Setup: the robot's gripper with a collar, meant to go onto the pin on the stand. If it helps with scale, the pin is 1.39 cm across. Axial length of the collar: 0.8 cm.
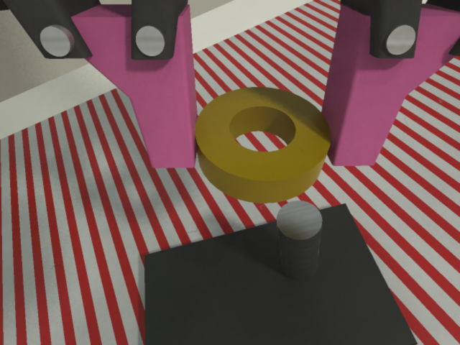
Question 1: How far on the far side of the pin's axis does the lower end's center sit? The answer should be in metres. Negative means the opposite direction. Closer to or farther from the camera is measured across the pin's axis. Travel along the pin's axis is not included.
0.002
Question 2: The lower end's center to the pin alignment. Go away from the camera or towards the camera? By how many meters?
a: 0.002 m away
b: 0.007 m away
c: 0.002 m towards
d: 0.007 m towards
c
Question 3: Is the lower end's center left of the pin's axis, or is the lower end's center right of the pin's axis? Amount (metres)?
Left, 0.009 m
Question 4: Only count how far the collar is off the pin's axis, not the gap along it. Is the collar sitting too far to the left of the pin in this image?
Yes
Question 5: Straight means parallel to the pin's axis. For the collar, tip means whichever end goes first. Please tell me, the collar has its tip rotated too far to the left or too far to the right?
Too far to the left.
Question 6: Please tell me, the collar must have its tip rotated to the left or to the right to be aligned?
To the right.
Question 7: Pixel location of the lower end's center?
(259, 152)
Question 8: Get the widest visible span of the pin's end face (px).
46 px
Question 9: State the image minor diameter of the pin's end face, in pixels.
39 px
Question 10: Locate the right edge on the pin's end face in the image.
(321, 217)
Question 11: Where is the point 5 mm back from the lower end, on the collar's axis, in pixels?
(261, 137)
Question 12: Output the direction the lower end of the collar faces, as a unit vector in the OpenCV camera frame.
[-0.01, 0.63, 0.78]
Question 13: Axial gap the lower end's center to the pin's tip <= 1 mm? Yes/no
No
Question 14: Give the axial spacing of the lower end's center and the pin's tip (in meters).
0.030 m
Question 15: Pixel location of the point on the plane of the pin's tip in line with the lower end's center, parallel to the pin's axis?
(269, 214)
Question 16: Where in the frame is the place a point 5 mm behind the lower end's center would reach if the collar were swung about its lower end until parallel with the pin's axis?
(257, 138)
